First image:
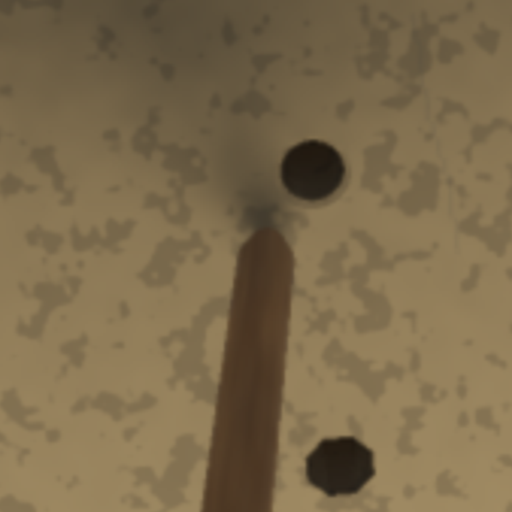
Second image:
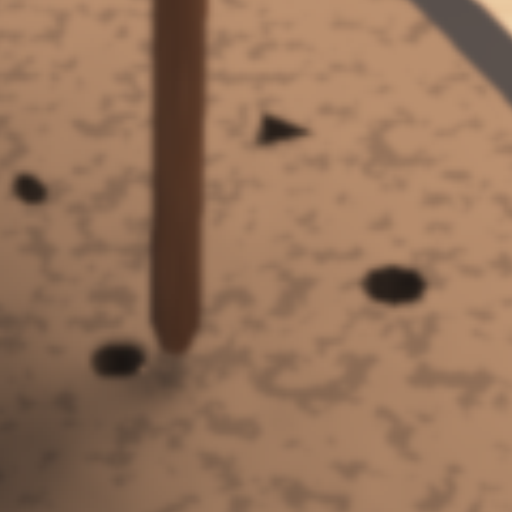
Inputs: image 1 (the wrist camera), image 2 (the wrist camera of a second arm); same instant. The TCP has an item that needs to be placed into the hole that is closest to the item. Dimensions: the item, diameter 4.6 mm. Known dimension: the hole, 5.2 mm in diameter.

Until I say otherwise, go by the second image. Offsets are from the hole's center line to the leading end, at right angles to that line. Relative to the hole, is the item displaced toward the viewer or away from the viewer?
Toward the viewer
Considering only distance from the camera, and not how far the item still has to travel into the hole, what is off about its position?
It is too close to the camera
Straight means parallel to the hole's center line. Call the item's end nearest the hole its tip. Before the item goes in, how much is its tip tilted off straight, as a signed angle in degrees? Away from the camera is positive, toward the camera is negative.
+3.8°
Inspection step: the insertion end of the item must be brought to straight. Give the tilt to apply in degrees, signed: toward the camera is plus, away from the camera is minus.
3.8°
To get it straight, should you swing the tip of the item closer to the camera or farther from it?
closer
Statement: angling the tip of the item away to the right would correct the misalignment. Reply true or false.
true
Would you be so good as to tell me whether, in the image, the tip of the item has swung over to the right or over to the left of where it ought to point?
It has swung 3.5° over to the left.
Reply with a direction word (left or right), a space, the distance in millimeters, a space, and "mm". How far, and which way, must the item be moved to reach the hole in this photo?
left 5.3 mm
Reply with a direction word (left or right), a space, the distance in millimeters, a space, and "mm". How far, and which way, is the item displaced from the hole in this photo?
right 5.3 mm
